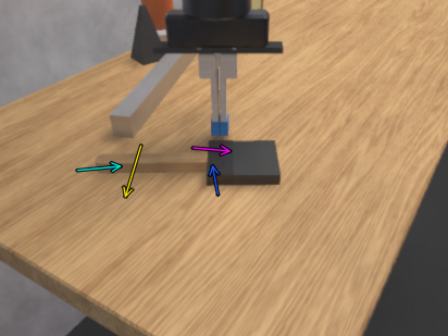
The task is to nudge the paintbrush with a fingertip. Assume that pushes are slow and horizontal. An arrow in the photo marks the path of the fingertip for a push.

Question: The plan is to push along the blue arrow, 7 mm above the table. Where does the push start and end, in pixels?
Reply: From (217, 194) to (212, 166)

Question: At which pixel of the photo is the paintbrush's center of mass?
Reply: (211, 162)

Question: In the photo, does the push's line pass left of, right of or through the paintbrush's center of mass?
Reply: Through it

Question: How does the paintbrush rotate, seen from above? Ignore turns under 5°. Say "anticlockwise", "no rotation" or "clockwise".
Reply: no rotation
